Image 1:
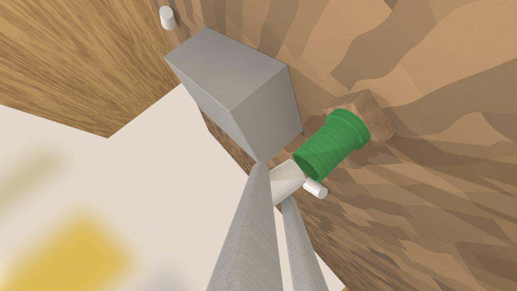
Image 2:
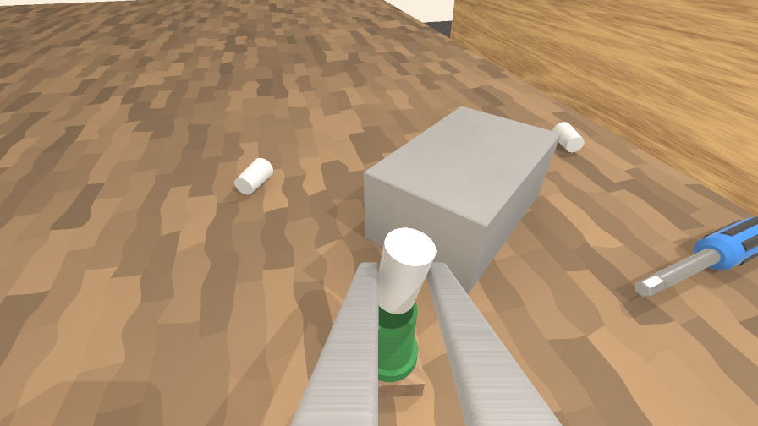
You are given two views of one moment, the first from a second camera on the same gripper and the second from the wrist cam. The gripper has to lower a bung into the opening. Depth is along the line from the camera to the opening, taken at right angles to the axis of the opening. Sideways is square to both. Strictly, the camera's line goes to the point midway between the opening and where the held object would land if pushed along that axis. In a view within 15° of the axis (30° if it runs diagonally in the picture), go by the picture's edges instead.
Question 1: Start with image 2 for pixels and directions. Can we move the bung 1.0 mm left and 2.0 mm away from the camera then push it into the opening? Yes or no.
No. That move goes the wrong way. Tilt the bung's rear end 9° left, pivoting on its leading end. Shift the bung 1.0 mm left and 2.0 mm towards the camera. Then guide it straight in.
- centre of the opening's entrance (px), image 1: (306, 167)
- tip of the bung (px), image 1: (296, 170)
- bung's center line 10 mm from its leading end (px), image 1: (279, 182)
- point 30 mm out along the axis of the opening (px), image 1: (257, 214)
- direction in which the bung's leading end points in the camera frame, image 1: [0.83, -0.52, 0.22]
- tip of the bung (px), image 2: (394, 296)
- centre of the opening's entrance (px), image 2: (390, 308)
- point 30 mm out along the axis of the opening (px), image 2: (393, 244)
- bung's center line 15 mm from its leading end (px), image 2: (403, 266)
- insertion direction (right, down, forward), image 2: [0.00, 0.77, 0.64]
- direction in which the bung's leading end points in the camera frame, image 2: [-0.16, 0.76, 0.64]
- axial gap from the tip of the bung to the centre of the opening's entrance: 3.8 mm
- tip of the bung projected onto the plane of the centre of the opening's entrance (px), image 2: (394, 303)
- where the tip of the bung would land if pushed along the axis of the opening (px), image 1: (302, 165)

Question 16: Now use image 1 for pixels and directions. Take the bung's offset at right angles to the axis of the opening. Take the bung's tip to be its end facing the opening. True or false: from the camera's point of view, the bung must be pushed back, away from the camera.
False

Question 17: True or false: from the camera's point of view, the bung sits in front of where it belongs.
False
